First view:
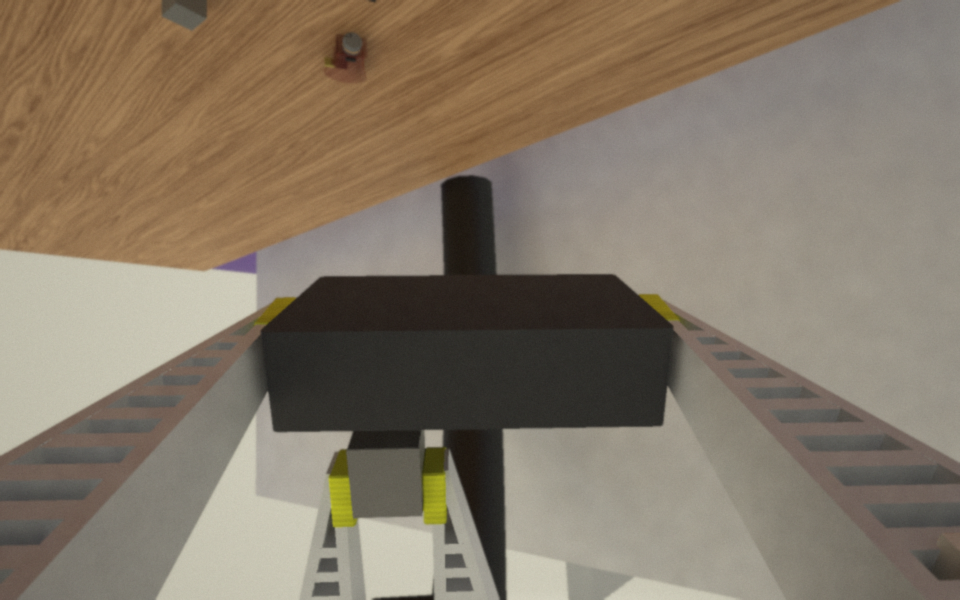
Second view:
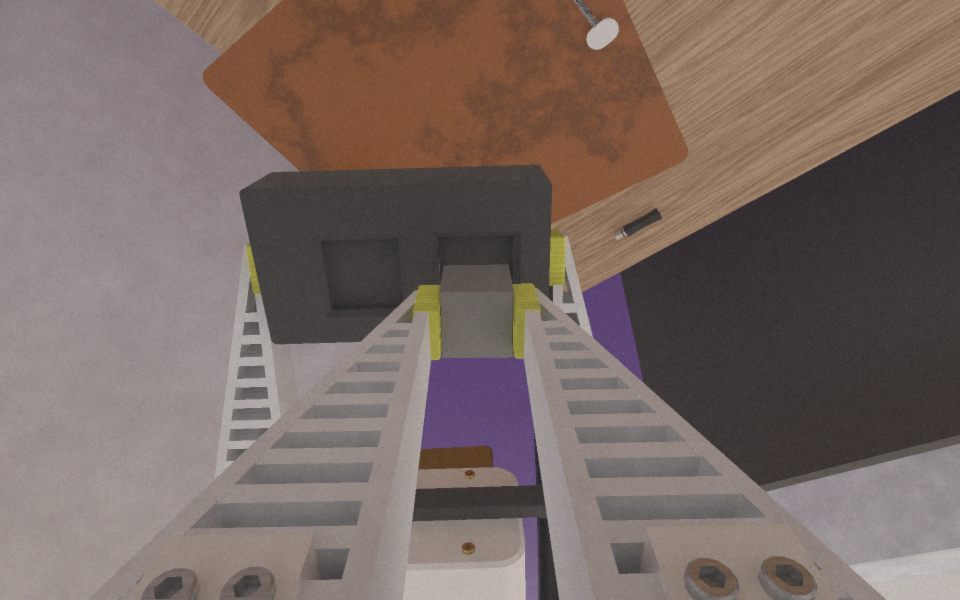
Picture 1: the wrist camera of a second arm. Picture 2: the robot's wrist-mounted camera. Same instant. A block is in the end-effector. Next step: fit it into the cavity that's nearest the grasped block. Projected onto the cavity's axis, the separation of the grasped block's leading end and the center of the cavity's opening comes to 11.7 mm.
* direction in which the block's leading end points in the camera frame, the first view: [0.00, -0.95, -0.33]
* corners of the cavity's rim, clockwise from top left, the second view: (436, 239), (514, 236), (514, 307), (441, 309)
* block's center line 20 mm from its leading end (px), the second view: (476, 322)
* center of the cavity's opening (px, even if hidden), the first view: (385, 387)
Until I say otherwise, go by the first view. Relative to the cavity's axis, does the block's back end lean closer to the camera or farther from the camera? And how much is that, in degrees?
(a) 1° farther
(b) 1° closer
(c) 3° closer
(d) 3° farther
d
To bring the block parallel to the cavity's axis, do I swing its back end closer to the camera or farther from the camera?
closer
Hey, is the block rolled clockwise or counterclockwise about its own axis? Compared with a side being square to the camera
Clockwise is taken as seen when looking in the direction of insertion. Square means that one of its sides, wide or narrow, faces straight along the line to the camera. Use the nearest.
counterclockwise
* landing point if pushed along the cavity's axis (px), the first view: (385, 390)
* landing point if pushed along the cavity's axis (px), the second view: (476, 279)
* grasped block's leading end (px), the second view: (476, 294)
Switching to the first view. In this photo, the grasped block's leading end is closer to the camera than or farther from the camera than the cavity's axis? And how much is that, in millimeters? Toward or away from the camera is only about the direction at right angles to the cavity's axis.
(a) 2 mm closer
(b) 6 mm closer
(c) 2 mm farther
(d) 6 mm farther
a
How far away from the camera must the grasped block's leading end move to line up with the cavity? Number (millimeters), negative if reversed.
2
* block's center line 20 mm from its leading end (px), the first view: (391, 488)
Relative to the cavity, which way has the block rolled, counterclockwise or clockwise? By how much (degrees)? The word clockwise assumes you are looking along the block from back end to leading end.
clockwise, 1°
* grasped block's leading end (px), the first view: (387, 428)
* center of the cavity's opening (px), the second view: (476, 274)
